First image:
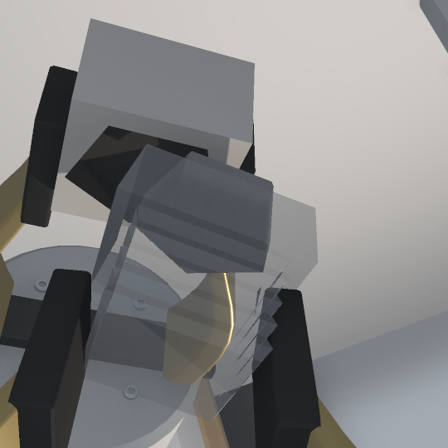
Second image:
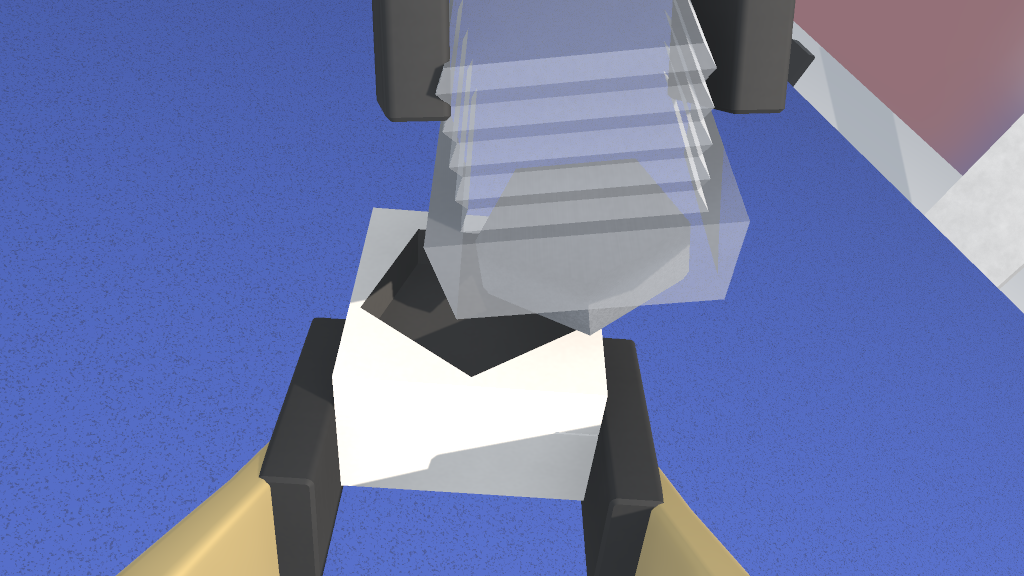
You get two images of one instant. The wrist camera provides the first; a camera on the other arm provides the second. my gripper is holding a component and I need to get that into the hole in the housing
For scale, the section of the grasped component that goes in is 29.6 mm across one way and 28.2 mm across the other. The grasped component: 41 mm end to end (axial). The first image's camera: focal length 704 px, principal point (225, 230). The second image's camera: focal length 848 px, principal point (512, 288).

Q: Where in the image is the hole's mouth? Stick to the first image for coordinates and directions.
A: (144, 179)

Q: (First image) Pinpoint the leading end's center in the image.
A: (215, 200)

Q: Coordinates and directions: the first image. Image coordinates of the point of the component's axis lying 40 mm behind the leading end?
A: (165, 363)

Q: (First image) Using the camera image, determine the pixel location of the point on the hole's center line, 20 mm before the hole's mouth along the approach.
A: (133, 256)

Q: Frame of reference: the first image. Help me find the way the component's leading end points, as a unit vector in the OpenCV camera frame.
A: [0.22, -0.77, 0.60]

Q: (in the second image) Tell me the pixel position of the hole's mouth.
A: (477, 291)

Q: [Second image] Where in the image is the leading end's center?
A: (583, 266)

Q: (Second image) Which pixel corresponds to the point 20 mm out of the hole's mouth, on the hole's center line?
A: (485, 178)

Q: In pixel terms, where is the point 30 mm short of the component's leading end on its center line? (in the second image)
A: (571, 84)

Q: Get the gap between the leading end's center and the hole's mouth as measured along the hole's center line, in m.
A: 0.0037 m

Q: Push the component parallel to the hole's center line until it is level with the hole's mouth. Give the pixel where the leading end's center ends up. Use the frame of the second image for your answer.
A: (580, 285)

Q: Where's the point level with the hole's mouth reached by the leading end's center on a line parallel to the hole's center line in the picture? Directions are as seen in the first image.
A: (216, 186)

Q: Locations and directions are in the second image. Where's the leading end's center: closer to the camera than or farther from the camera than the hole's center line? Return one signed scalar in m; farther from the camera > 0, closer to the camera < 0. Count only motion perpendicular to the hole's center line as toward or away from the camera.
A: +0.0043

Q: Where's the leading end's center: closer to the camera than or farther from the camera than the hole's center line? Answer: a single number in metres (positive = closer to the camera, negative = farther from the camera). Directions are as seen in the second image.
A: -0.0043

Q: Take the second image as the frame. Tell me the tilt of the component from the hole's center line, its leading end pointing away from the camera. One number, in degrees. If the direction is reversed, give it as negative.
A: +1

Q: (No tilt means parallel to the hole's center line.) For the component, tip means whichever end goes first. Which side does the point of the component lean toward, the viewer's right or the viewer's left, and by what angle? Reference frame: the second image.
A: The viewer's right, 11°

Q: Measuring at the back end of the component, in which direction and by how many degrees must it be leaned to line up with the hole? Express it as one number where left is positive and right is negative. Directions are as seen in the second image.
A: -11°

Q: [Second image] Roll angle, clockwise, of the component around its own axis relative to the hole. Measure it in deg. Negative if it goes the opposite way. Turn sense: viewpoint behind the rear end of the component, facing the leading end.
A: -1
